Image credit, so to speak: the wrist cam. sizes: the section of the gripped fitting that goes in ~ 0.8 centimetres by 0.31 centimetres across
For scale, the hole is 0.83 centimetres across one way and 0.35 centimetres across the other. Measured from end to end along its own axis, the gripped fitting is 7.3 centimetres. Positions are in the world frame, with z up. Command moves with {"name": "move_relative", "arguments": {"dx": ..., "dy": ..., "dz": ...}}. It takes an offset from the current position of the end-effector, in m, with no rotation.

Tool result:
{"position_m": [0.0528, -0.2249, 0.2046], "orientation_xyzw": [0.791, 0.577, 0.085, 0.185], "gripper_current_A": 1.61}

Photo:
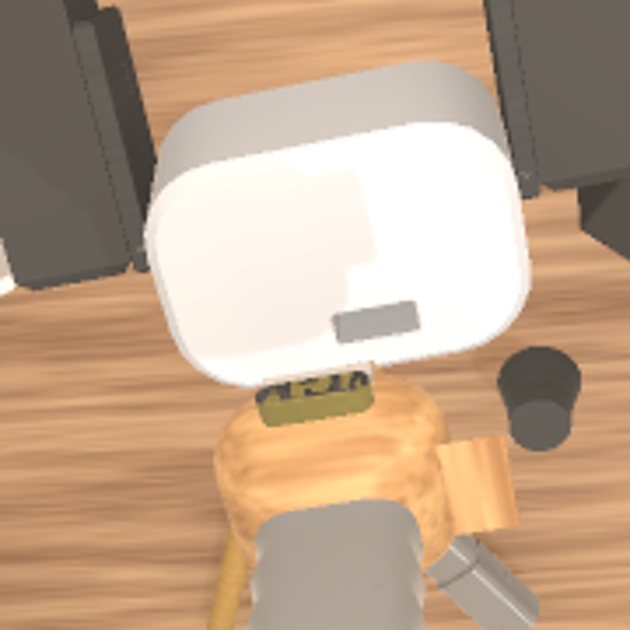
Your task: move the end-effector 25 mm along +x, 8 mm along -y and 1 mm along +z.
{"name": "move_relative", "arguments": {"dx": 0.0250, "dy": -0.0080, "dz": 0.0010}}
